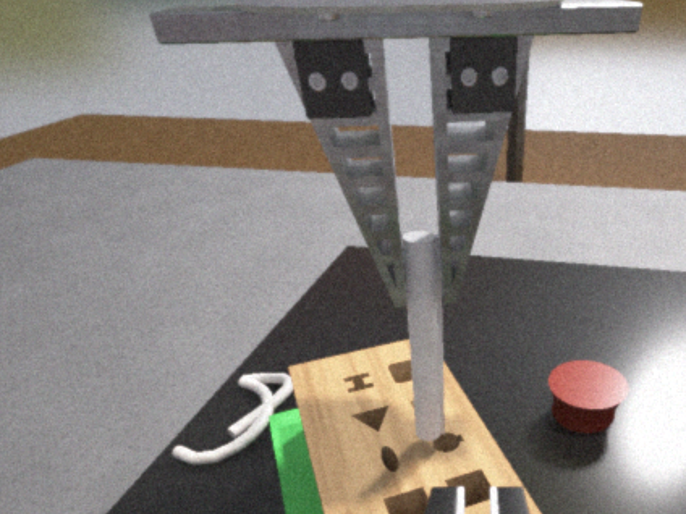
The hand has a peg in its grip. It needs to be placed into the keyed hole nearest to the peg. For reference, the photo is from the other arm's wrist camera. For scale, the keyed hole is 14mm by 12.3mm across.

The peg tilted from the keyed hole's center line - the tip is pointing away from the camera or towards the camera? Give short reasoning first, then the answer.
If it were straight, the peg would be seen about 47° from end-on
It's seen about 49° from end-on
Its tail end leans 49 - 47 = 2° away from the camera, so its tip points towards the camera
=> towards
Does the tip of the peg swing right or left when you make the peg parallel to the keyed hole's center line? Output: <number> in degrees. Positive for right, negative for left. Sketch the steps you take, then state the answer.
Tip at (428, 432)
50 mm back along its center line: (423, 330)
If it were straight, that would be at (420, 334)
The difference has a component of 3.3 px right
At about 2.71 px/mm, that's 3.3 / 2.71 = 1.2 mm
Its tail end leans asin(1.2 / 50) = 1° that way, so its tip points left
=> 1
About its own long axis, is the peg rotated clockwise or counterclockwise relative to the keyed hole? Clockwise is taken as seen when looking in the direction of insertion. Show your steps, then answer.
Across its tip, its midline runs from (413, 433) to (442, 431)
Matched to the keyed hole, that would run from (414, 436) to (441, 429)
So it's rolled about 16° clockwise
=> clockwise
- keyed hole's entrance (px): (446, 442)
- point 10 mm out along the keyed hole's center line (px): (445, 425)
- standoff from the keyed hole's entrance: 4.7 mm
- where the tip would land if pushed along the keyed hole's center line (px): (428, 440)
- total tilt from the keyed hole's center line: 3°
